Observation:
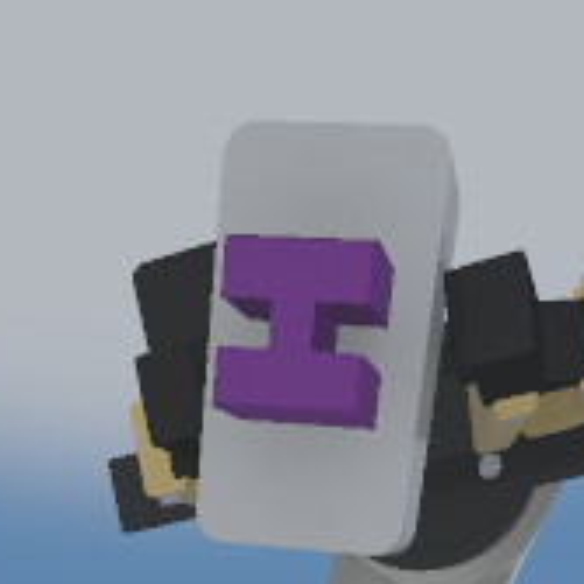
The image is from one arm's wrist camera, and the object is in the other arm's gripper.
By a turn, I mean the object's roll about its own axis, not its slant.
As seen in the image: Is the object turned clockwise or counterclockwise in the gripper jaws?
Clockwise
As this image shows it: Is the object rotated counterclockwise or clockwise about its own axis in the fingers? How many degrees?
Clockwise, 16°
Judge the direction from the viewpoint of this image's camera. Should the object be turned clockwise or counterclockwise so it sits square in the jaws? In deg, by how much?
Counterclockwise, 16°
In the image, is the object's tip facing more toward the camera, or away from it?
Toward
